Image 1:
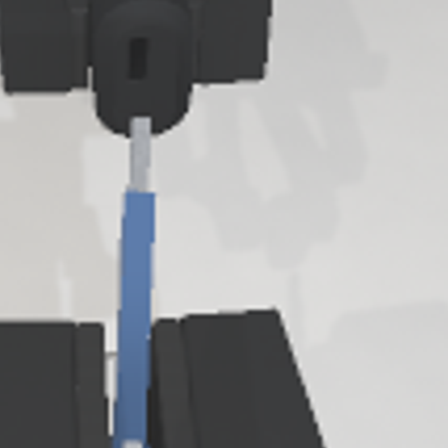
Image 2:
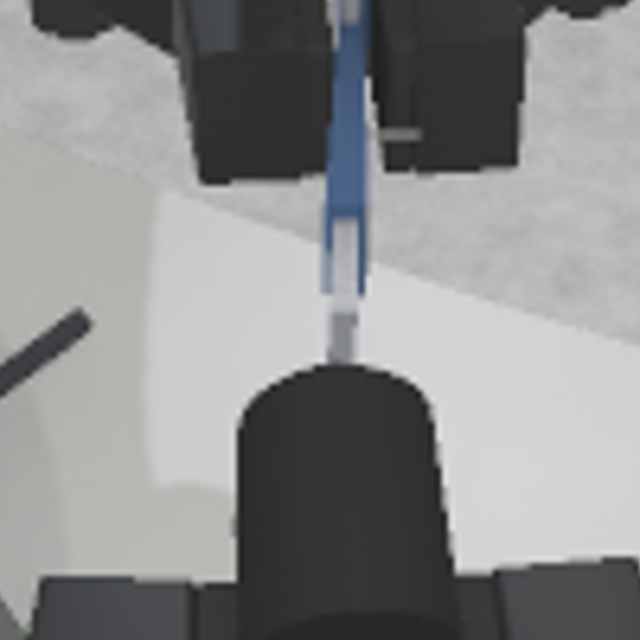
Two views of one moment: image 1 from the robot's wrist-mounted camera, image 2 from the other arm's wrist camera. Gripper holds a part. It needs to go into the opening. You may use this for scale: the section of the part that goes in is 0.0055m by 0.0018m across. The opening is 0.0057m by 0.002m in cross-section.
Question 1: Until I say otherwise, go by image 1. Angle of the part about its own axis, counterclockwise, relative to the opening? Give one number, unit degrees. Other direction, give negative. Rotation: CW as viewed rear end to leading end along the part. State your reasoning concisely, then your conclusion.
Across its leading end, its midline runs from (131, 131) to (148, 132)
Matched to the opening, that would run from (131, 132) to (148, 132)
So it's rolled about 2° clockwise
Answer: -2
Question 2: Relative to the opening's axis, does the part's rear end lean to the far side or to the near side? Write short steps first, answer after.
Leading end at (140, 132)
30 mm back along its center line: (130, 388)
If it were straight, that would be at (168, 360)
The difference has a component of 27.7 px to the far side
At about 6.23 px/mm, that's 27.7 / 6.23 = 4.4 mm
Its rear end leans asin(4.4 / 30) = 8° that way, so its leading end points to the near side
Answer: far side
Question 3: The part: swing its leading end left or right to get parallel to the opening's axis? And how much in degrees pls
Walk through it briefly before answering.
Leading end at (140, 132)
30 mm back along its center line: (130, 388)
If it were straight, that would be at (168, 360)
The difference has a component of 42.0 px left
At about 11.86 px/mm, that's 42.0 / 11.86 = 3.5 mm
Its rear end leans asin(3.5 / 30) = 7° that way, so its leading end points right
Answer: left, 7°
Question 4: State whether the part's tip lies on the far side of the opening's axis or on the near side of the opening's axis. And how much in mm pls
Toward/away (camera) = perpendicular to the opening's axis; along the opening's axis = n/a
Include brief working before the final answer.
Image 1: leading end at (140, 132), opening at (138, 59)
Image 2: leading end at (342, 344), opening at (346, 413)
Let g be the gap along the axis, d the offset away from image 1's camera, and s the offset to the right in image 1
s ≈ -0.8 mm
In image 1 it looks 7.7 mm out along the axis: 0.63 g + 0.78 d = 7.7
In image 2 it looks 4.6 mm out along the axis: 0.77 g - 0.62 d + 0.15 s = 4.6
Solving: g = 8.5 mm, d = 3.0 mm
Answer: far side, 3.0 mm
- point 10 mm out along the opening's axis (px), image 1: (146, 119)
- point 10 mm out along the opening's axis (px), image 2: (335, 295)
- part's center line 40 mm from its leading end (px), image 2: (351, 54)
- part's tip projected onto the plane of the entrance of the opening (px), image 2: (351, 445)
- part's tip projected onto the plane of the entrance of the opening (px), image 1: (133, 81)
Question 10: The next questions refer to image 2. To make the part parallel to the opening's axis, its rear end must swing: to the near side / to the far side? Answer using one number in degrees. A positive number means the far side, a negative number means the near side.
-10
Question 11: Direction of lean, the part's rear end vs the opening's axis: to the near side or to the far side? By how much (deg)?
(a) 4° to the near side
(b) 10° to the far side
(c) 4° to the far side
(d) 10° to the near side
b
